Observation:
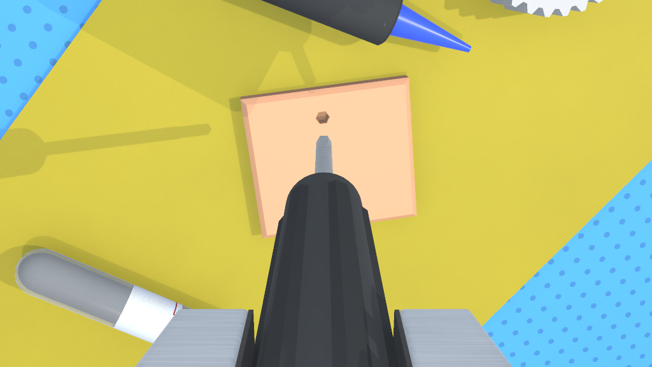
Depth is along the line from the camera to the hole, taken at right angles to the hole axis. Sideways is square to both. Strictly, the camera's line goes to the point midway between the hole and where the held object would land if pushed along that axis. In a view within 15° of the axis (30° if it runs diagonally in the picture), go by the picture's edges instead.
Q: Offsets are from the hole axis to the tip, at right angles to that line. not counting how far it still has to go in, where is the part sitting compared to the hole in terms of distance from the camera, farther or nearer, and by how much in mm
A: nearer, 2.9 mm
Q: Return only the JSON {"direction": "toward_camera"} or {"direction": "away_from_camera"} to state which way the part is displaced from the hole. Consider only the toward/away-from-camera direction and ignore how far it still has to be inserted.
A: {"direction": "toward_camera"}
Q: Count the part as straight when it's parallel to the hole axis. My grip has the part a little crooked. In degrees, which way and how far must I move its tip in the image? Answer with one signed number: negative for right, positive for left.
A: 5°
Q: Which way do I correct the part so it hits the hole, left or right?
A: right
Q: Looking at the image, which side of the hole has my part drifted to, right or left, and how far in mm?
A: Left, 2.7 mm
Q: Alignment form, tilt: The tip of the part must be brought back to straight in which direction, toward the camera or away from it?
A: The tip must be brought back 5° toward the camera.
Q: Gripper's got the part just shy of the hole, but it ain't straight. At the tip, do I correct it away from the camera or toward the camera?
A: Toward
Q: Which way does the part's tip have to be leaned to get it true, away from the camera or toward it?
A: Toward
